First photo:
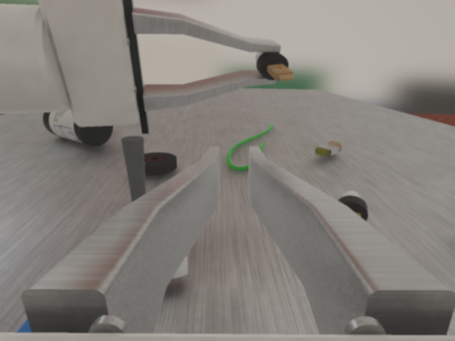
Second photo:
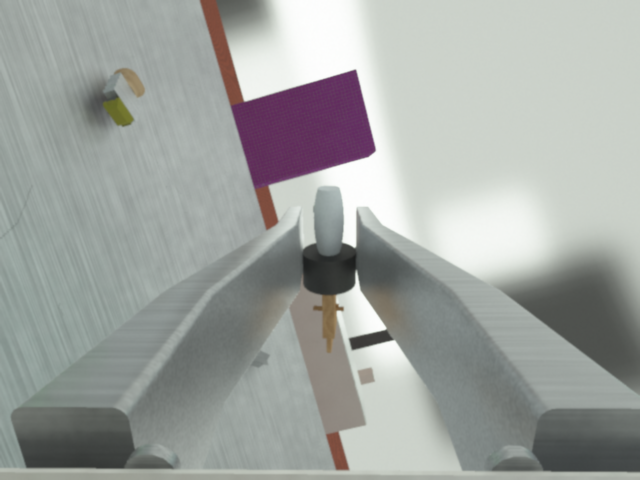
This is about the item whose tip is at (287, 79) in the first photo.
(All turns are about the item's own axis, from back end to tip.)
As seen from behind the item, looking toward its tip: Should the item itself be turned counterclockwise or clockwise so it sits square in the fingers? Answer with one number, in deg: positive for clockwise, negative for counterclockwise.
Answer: -5.0
